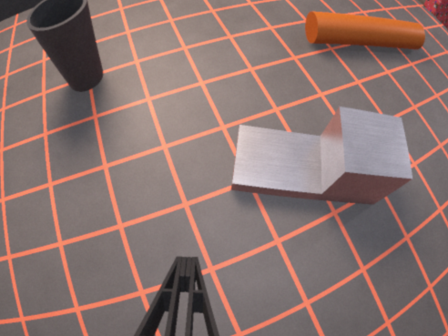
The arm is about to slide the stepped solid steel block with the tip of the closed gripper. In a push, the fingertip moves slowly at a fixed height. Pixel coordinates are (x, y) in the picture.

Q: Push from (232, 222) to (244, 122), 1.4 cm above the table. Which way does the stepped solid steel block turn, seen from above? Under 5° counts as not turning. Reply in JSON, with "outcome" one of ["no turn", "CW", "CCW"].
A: {"outcome": "CW"}
